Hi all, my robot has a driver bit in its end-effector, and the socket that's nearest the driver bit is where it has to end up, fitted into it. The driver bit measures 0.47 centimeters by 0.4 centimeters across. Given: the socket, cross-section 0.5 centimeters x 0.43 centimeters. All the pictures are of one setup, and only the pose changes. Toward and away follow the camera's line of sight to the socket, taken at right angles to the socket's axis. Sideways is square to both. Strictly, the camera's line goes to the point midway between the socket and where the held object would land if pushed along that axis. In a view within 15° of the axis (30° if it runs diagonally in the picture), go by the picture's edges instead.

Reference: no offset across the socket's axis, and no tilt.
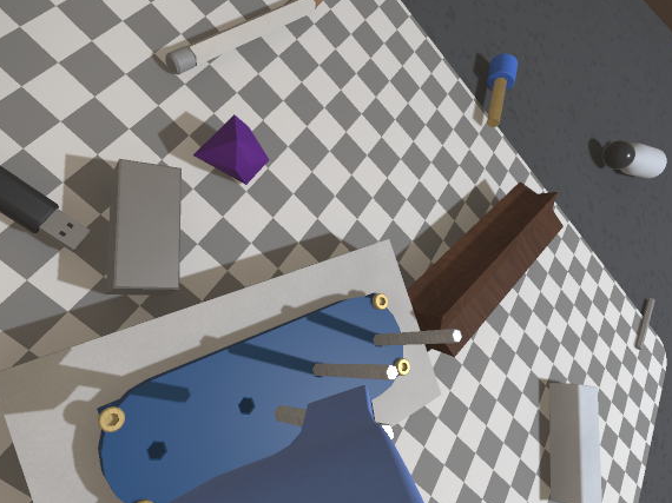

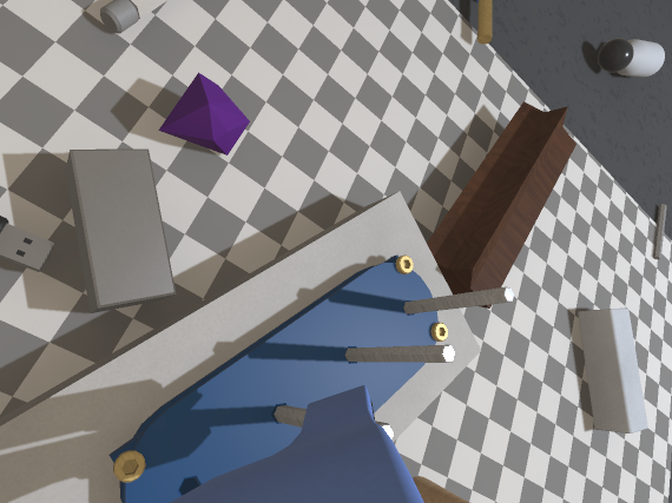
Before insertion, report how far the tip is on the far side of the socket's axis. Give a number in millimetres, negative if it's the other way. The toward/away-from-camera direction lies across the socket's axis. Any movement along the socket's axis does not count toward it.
0
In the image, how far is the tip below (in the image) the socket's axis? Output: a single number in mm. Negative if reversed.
0
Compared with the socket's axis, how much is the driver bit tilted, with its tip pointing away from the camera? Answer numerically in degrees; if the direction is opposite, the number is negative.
0
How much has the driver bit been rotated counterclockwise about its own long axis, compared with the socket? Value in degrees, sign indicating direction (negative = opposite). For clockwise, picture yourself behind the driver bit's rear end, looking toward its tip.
0
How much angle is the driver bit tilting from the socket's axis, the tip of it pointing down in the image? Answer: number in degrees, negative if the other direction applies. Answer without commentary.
0
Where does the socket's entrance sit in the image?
[281, 413]

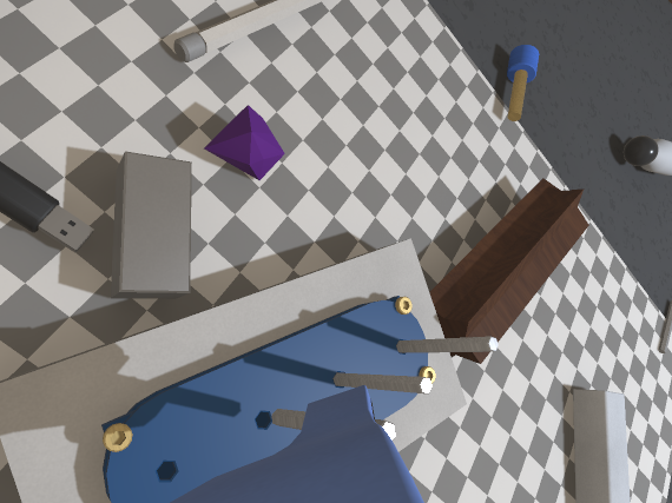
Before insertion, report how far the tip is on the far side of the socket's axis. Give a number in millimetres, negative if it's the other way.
-1
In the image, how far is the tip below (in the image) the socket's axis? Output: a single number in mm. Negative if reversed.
-2
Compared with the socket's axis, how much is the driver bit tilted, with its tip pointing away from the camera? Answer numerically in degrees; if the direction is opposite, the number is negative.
-1
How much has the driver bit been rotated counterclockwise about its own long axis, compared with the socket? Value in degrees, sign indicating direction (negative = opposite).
-13
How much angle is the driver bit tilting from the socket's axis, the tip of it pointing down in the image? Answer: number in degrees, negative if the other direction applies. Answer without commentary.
2
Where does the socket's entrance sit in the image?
[263, 420]

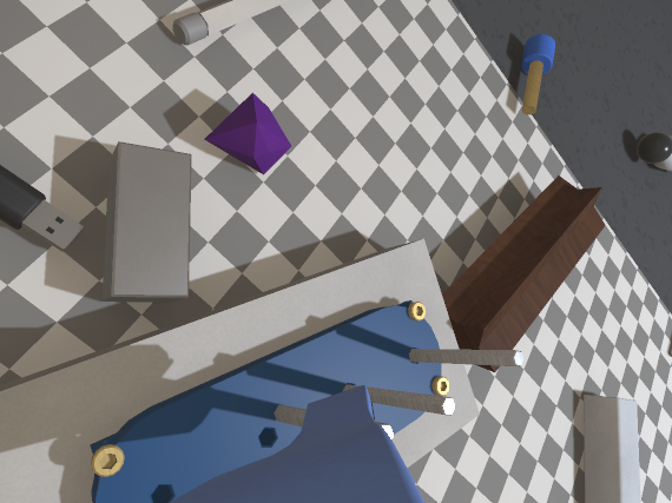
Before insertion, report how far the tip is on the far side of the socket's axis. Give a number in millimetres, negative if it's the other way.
1
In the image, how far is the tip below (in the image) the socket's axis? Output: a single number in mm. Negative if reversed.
-7
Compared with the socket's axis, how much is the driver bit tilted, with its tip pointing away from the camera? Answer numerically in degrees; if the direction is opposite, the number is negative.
1
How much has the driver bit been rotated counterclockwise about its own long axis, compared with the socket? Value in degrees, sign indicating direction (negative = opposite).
3
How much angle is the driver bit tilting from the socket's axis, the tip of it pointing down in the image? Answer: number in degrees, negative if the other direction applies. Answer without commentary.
1
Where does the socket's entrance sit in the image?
[268, 437]

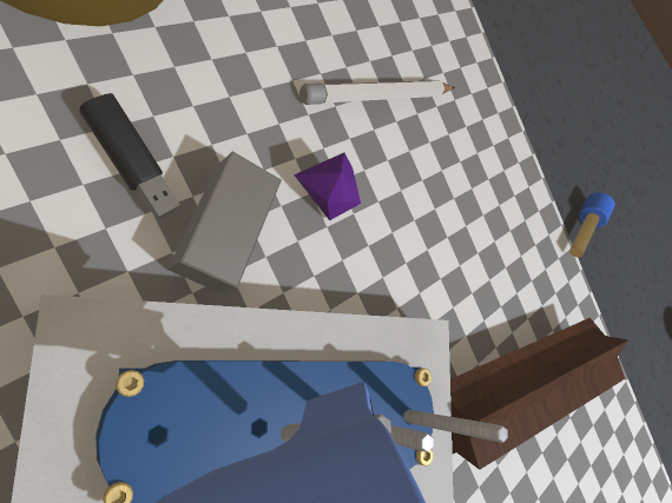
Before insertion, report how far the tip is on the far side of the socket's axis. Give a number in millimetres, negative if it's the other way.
2
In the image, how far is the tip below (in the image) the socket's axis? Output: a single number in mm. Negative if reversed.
-1
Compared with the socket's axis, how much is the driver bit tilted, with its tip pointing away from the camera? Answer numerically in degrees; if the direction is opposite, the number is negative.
6
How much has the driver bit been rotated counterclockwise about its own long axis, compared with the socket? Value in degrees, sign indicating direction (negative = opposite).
-1
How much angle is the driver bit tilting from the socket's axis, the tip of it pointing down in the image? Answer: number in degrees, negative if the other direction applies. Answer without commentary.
8
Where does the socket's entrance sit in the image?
[259, 427]
